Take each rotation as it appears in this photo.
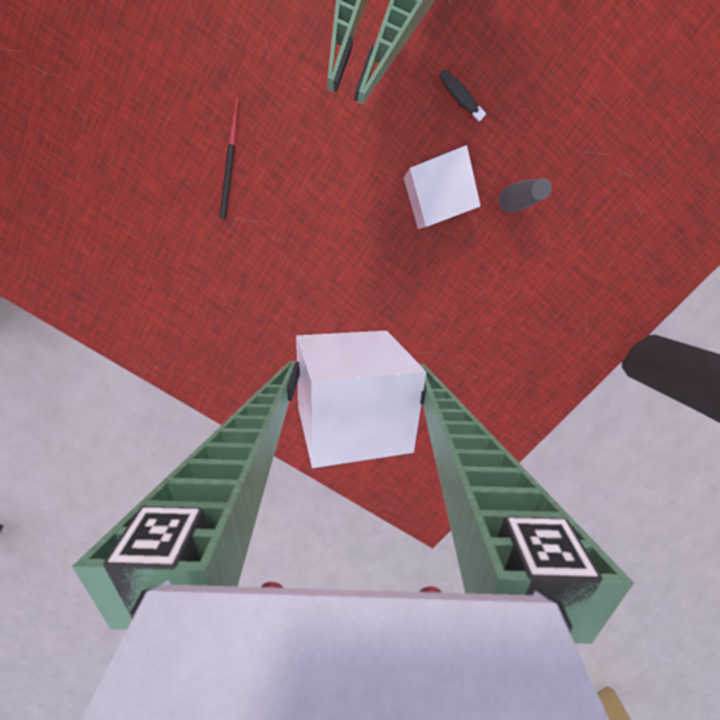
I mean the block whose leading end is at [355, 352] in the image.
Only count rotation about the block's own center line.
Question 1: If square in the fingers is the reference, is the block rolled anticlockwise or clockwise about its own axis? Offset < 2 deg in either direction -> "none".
anticlockwise
